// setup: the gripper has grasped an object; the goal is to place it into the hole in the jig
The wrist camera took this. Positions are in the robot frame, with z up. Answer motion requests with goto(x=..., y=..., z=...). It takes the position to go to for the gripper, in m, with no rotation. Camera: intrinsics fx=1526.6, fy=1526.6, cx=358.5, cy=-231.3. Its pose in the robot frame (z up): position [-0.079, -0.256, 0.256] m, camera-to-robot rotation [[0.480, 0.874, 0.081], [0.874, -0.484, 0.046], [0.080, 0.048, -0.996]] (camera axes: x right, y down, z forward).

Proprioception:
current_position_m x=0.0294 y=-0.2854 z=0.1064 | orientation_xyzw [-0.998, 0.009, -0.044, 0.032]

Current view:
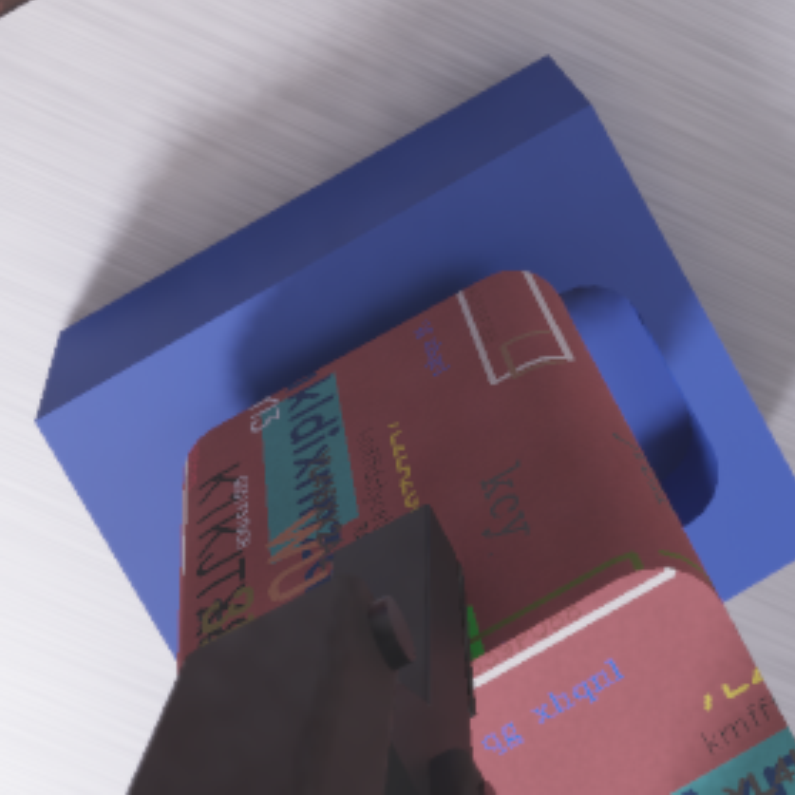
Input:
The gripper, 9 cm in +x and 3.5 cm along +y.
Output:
goto(x=0.1194, y=-0.2504, z=0.1064)
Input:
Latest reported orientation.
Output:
[-0.998, 0.009, -0.044, 0.032]
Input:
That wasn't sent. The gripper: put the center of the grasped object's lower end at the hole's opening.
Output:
goto(x=0.0430, y=-0.2774, z=0.0968)
